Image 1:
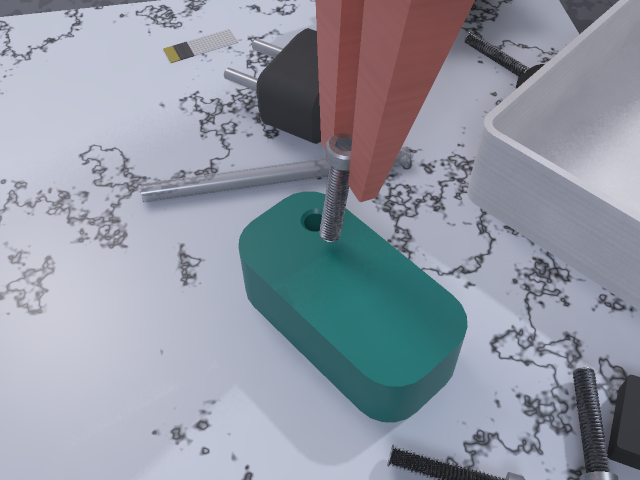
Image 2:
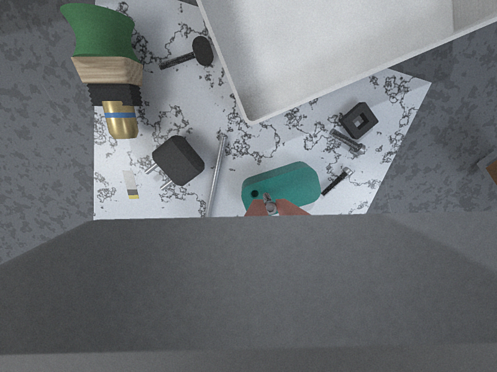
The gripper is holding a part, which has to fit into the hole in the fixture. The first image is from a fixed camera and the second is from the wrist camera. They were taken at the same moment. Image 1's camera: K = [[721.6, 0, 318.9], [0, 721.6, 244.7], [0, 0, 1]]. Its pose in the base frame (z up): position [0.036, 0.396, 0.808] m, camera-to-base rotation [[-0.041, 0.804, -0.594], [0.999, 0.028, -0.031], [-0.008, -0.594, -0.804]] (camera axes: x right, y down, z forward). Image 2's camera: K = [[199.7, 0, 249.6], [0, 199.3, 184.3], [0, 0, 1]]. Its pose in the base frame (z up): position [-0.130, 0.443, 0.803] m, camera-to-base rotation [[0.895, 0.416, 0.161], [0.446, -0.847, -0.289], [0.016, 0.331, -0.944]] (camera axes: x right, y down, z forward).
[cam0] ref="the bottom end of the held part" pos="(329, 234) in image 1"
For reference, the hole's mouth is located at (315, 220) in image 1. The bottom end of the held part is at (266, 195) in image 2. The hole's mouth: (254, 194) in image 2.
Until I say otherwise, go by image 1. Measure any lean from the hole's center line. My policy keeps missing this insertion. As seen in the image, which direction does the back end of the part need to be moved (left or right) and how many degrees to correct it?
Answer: Left, 6.3 degrees

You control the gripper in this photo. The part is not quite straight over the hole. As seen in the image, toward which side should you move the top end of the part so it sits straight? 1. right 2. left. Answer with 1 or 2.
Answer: 2

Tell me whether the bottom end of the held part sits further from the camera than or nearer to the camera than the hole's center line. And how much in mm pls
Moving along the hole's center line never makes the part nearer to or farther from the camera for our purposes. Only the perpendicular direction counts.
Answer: 8.5 mm nearer

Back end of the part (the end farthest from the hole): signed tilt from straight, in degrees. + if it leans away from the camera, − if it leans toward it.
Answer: 3.2°

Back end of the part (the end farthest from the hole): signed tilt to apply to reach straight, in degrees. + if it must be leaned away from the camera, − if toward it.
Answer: -3.2°

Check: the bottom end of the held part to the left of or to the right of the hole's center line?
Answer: Right
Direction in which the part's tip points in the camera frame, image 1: [-0.10, 0.63, 0.77]
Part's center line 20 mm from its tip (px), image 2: (268, 202)
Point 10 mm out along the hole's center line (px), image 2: (255, 198)
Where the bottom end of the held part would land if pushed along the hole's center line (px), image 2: (265, 193)
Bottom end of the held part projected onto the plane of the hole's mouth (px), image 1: (329, 243)
